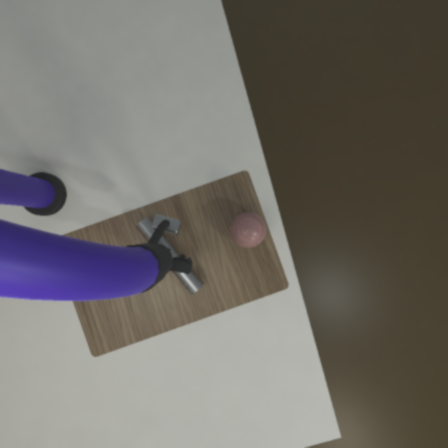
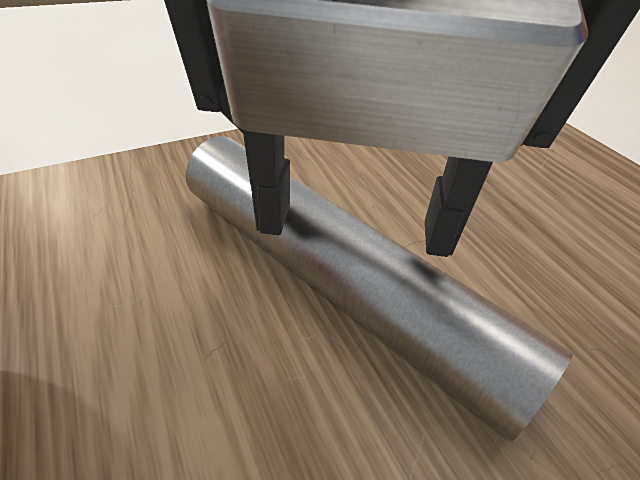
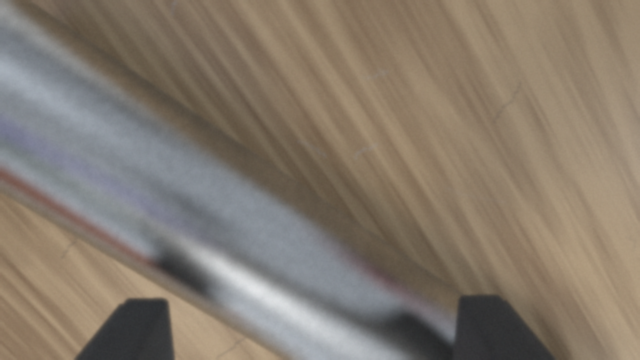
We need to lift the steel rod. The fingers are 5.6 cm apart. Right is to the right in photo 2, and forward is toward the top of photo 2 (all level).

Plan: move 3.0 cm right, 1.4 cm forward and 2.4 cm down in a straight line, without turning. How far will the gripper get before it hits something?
About 0.1 cm
